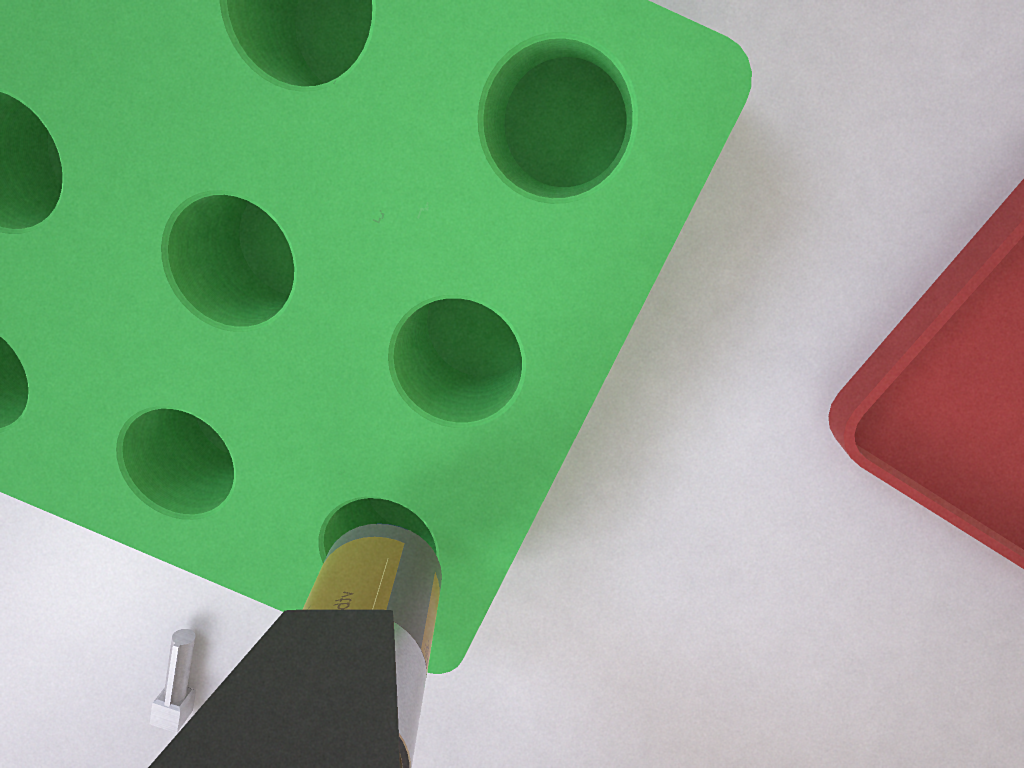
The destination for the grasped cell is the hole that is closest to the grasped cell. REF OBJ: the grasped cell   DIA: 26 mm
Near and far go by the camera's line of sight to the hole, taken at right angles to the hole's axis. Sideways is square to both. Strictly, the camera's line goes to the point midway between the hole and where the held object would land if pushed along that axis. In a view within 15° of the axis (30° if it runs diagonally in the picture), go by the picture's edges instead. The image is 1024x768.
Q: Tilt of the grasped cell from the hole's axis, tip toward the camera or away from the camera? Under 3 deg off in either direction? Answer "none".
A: Away
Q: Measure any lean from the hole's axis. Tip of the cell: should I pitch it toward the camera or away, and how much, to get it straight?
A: Toward, 4°
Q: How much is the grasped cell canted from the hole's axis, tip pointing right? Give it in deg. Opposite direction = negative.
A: -6
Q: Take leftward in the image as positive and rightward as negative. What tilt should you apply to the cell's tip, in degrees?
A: -6°
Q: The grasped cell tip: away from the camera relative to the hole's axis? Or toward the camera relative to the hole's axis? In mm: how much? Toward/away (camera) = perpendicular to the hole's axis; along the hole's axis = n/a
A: Toward, 4.9 mm
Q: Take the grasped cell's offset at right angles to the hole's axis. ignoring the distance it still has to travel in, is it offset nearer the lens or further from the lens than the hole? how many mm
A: nearer the lens, 4.9 mm
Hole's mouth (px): (378, 551)
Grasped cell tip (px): (383, 574)
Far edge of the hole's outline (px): (357, 593)
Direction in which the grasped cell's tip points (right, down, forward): [0.00, -0.32, 0.95]
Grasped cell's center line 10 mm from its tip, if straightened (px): (369, 602)
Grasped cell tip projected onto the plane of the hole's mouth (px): (398, 542)
